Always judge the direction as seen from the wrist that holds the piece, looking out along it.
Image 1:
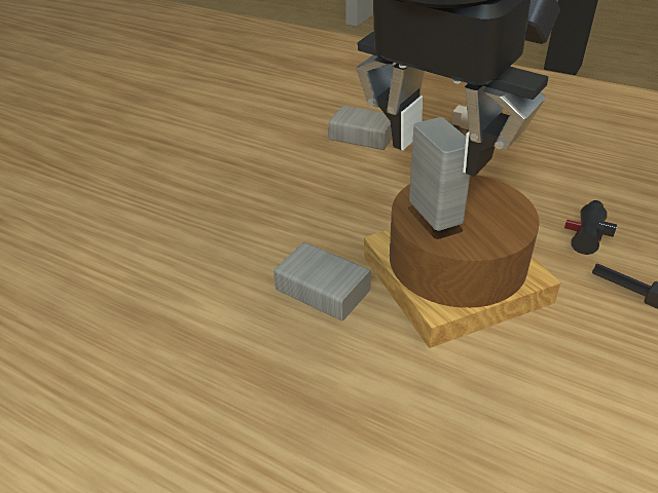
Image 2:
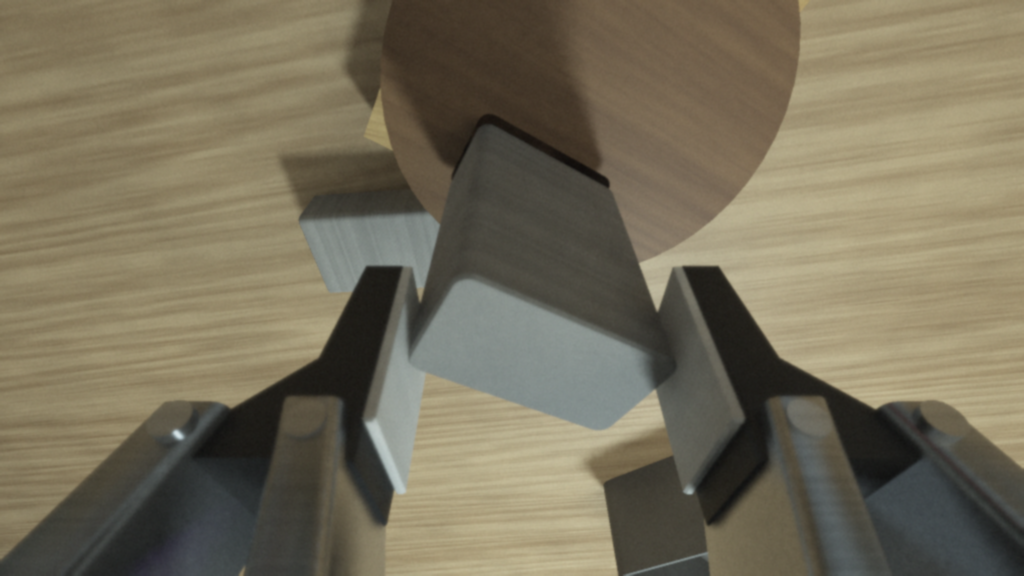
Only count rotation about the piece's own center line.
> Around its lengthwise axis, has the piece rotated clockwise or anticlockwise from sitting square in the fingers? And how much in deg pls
29° clockwise
